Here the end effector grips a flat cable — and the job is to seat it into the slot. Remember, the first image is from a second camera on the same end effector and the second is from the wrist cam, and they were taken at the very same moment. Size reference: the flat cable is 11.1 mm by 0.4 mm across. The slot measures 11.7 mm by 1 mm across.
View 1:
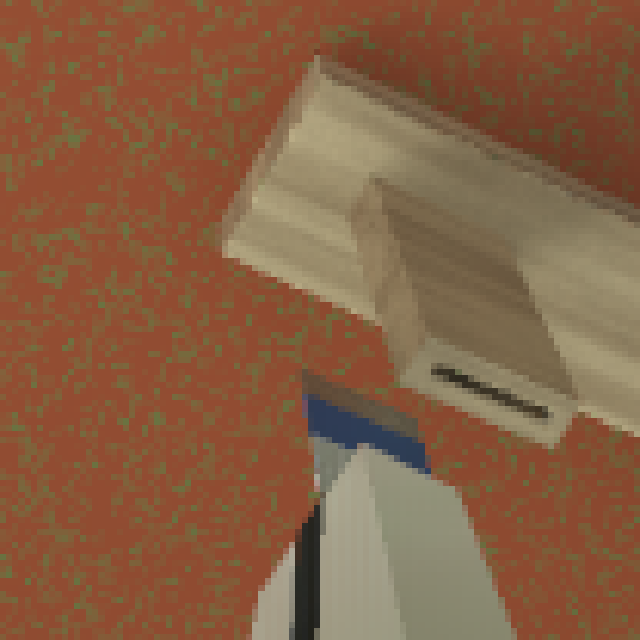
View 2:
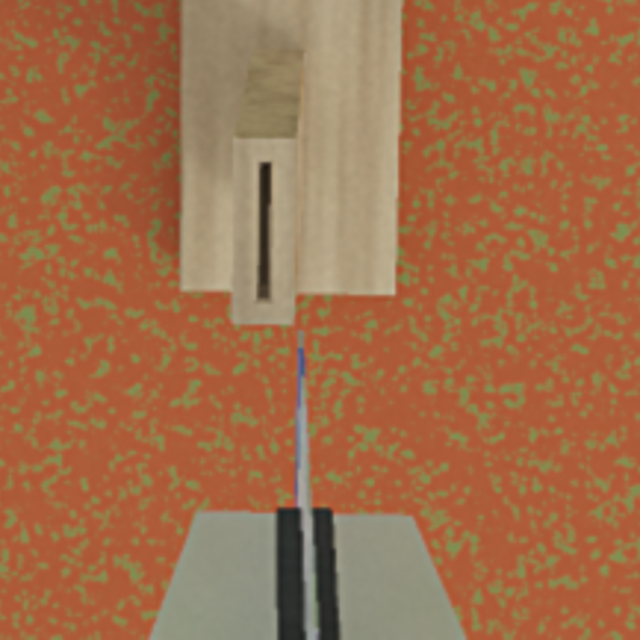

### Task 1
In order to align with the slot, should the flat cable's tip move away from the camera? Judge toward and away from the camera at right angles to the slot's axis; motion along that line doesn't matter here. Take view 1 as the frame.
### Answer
Yes
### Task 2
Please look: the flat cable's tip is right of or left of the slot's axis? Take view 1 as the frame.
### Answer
Left
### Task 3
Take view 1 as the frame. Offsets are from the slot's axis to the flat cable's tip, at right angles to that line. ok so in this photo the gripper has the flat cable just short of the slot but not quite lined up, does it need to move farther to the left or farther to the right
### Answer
farther to the right
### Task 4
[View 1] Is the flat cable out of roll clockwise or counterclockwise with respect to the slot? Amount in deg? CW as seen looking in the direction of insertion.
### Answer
0°
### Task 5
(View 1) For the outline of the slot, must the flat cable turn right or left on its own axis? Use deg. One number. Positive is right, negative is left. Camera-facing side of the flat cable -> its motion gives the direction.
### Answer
0
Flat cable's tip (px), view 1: [358, 395]
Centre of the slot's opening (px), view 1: [492, 394]
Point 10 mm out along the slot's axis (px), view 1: [515, 452]
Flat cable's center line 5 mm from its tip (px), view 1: [364, 427]
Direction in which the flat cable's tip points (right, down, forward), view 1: [-0.09, -0.30, 0.95]
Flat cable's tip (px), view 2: [298, 395]
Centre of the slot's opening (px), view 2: [263, 232]
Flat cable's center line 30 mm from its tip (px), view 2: [306, 568]
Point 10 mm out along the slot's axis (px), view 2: [258, 270]
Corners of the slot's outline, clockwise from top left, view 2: [258, 162], [271, 163], [269, 300], [256, 300]
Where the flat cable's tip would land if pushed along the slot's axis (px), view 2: [299, 375]
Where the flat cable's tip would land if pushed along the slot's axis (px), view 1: [351, 370]
